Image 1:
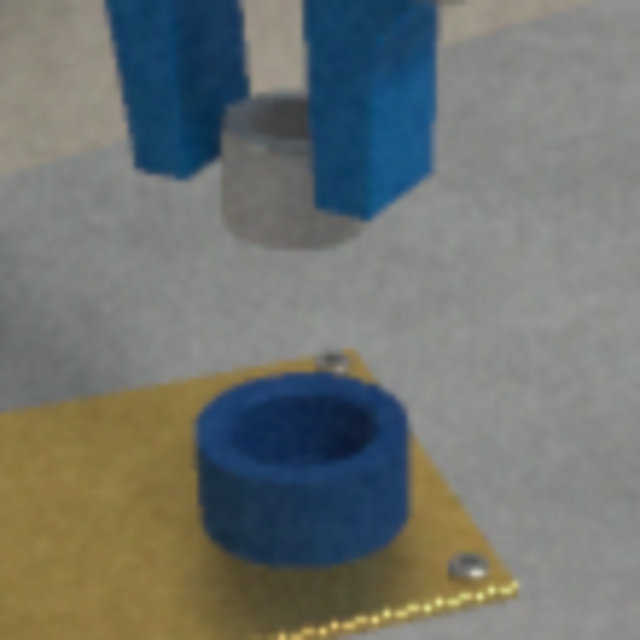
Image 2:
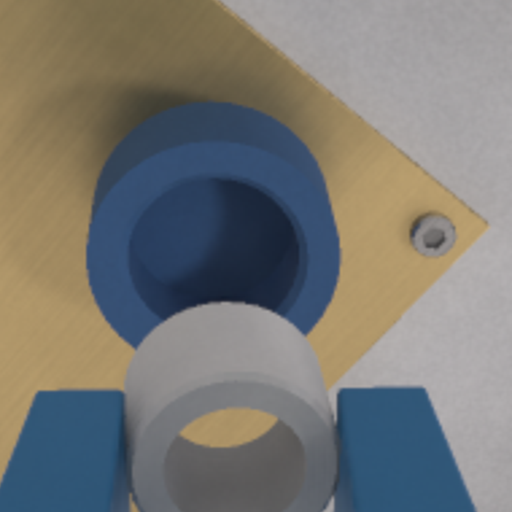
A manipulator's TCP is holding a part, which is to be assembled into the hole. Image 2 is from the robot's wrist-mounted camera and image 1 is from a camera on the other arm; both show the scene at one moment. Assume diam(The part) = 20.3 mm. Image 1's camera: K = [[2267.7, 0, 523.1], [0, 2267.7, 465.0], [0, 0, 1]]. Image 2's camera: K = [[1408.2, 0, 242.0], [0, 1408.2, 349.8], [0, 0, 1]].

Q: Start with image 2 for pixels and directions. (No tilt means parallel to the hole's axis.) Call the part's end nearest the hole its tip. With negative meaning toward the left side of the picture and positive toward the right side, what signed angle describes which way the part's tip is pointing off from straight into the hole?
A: -3°

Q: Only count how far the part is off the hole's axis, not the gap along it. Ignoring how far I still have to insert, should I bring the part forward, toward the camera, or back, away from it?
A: I should bring it back.
